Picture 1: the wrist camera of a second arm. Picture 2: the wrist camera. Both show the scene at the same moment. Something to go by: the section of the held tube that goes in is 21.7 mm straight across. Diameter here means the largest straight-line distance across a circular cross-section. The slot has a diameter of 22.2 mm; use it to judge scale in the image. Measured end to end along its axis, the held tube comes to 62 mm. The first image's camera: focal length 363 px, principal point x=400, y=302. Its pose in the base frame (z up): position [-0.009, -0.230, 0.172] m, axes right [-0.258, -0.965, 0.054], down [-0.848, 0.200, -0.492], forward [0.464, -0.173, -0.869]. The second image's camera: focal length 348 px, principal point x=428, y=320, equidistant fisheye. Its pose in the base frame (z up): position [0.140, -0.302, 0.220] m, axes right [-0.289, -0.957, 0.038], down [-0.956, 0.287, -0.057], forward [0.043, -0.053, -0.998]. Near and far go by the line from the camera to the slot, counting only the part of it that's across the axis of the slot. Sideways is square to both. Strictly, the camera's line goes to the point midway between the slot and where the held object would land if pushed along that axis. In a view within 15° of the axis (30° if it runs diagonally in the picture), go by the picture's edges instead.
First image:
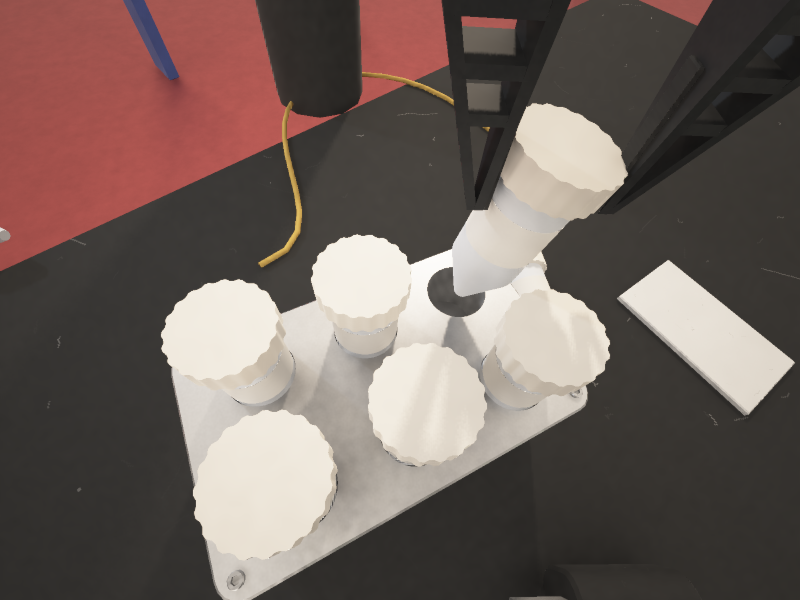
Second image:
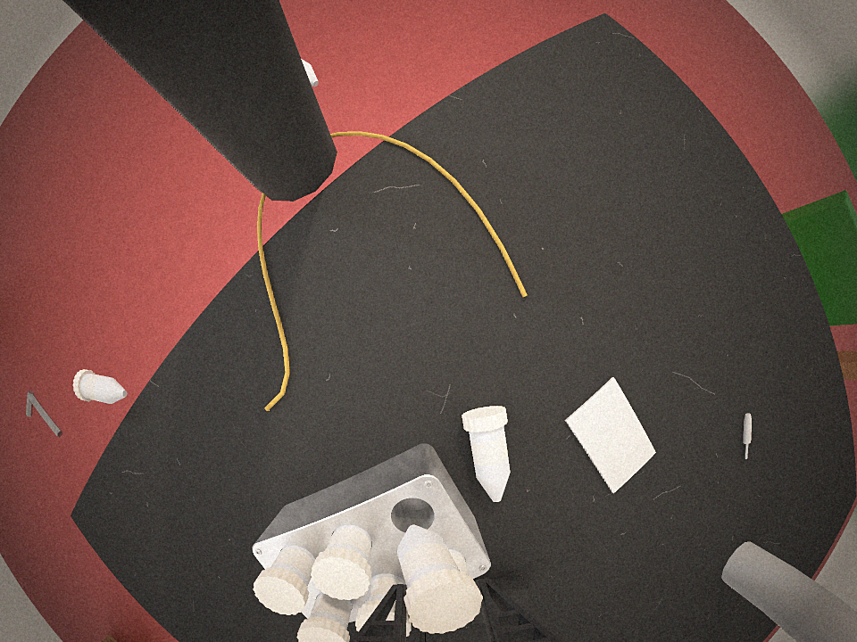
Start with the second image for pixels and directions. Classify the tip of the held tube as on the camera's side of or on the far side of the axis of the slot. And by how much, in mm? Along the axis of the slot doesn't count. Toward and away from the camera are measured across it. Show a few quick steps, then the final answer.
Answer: The second image: tip at x=413, y=529, slot at x=412, y=516
The first image: tip at x=461, y=290, slot at x=456, y=291
Let g be the gap along the axis, d the offset away from the second image's camera, and s the offset to the right in the second image
s ≈ 0.3 mm
In the second image it looks 6.7 mm out along the axis: 0.48 g + 0.88 d = 6.7
In the first image it looks 0.9 mm out along the axis: 0.55 g - 0.79 d + 0.26 s = 0.9
Solving: g = 7.0 mm, d = 3.8 mm
So: far side, 3.8 mm
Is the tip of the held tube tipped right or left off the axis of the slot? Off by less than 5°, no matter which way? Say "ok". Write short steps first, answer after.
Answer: Tip at x=413, y=529
50 mm back along its center line: x=438, y=590
If it were straight, that would be at x=413, y=592
The difference has a component of 25.2 px right
At about 2.7 px/mm, that's 25.2 / 2.7 = 9.3 mm
Its rear end leans asin(9.3 / 50) = 11° that way, so its tip points left
So: left
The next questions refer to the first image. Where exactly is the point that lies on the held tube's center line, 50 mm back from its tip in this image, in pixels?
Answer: x=540, y=185
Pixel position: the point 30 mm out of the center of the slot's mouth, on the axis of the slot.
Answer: x=474, y=240
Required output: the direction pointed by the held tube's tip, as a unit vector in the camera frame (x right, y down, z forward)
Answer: [-0.24, 0.47, 0.85]
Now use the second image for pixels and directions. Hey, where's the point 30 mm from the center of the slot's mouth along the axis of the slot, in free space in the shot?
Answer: x=412, y=547
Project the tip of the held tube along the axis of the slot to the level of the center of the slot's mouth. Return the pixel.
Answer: x=413, y=522
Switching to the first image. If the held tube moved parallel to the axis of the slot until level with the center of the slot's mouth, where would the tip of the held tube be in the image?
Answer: x=457, y=299
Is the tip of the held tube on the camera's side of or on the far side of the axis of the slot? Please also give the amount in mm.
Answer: camera's side, 3.5 mm
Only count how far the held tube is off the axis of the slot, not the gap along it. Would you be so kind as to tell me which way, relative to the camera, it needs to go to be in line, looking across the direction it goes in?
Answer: Away from the camera
